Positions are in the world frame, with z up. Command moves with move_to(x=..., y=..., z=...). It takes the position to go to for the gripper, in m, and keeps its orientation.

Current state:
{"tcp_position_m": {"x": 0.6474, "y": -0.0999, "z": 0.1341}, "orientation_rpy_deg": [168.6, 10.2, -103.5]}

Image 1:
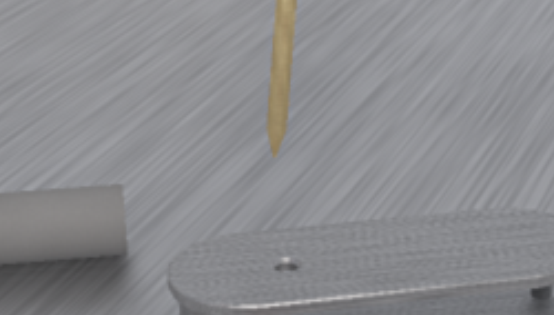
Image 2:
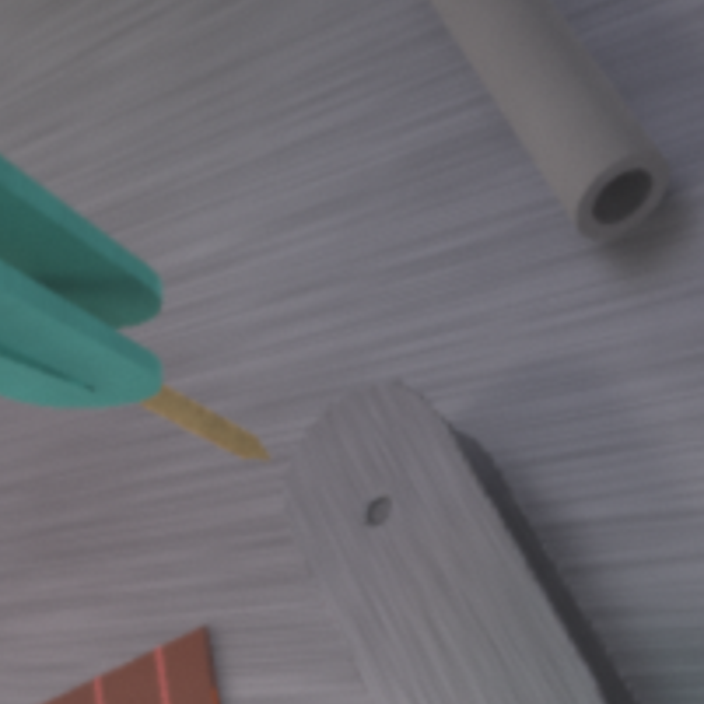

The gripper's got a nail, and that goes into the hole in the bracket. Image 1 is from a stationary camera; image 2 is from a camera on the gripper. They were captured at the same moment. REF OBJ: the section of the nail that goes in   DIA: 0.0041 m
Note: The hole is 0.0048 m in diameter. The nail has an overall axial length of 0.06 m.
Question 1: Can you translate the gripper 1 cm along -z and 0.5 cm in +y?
move_to(x=0.6474, y=-0.0949, z=0.1241)

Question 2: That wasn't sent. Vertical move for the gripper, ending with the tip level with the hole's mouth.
move_to(x=0.6474, y=-0.0999, z=0.1077)
